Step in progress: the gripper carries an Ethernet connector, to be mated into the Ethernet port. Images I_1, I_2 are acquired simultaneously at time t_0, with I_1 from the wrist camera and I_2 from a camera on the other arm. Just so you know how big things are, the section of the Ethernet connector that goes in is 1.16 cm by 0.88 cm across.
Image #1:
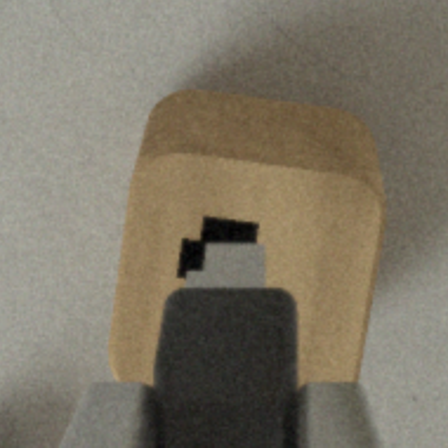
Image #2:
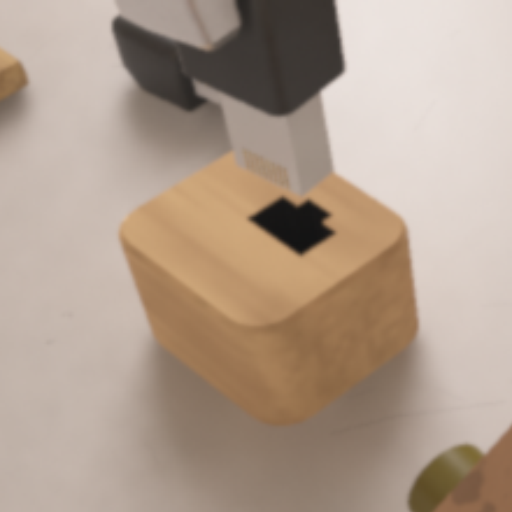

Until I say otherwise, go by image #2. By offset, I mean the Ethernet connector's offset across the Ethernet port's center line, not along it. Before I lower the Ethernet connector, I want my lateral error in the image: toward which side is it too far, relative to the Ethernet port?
The right.
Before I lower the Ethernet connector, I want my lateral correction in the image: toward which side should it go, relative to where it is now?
The left.
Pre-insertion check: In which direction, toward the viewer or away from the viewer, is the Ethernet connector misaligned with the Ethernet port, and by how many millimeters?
Toward the viewer, 4 mm
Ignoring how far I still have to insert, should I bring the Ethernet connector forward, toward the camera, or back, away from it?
I should bring it back.
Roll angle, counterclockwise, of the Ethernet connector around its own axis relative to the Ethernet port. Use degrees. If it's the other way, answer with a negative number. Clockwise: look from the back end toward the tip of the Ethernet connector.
8
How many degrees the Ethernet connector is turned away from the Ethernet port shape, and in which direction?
8° counterclockwise
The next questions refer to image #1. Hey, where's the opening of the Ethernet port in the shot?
[224, 264]
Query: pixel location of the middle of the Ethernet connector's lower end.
[236, 290]
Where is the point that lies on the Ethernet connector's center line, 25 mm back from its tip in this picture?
[227, 422]
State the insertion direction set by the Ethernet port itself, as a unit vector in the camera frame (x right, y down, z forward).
[0.00, -0.20, 0.98]
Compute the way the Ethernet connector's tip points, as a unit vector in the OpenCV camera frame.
[0.00, -0.20, 0.98]
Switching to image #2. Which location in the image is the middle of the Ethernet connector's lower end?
[285, 169]
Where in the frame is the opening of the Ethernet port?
[291, 225]
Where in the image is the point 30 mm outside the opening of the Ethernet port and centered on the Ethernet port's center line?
[252, 40]
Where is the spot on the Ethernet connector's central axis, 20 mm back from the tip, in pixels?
[258, 37]
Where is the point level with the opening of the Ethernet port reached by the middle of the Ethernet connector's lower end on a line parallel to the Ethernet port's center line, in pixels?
[300, 241]
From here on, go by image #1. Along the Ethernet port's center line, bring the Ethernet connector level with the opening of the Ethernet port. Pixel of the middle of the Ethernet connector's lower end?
[240, 238]
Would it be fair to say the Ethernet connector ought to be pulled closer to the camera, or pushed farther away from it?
pushed
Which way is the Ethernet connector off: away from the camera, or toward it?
toward
